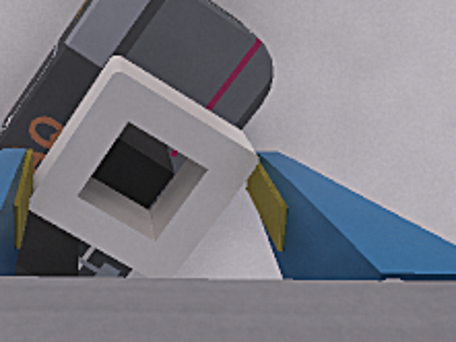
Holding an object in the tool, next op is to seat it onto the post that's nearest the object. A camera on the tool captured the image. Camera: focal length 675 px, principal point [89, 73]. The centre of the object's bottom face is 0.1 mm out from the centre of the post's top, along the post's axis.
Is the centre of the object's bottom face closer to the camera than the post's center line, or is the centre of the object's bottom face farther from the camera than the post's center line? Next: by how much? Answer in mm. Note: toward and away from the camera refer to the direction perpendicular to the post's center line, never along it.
5 mm closer

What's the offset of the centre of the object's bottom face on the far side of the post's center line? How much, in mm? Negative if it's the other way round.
-5

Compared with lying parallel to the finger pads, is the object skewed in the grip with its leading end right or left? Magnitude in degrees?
0 degrees

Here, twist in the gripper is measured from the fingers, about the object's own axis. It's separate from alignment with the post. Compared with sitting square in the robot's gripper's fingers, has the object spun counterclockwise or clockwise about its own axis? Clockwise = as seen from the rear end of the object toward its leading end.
Clockwise

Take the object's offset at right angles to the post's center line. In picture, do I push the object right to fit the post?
No

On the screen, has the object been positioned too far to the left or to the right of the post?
It has been positioned too far to the right.
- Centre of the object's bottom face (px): [137, 156]
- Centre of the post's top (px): [117, 184]
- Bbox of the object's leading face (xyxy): [30, 51, 247, 253]
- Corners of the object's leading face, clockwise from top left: [114, 51], [247, 134], [159, 253], [30, 179]
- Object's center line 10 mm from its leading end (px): [141, 181]
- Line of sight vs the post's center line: 25 degrees
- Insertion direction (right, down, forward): [0.00, -0.26, 0.96]
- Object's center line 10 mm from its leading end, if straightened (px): [141, 181]
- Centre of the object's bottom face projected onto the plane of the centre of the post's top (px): [137, 156]
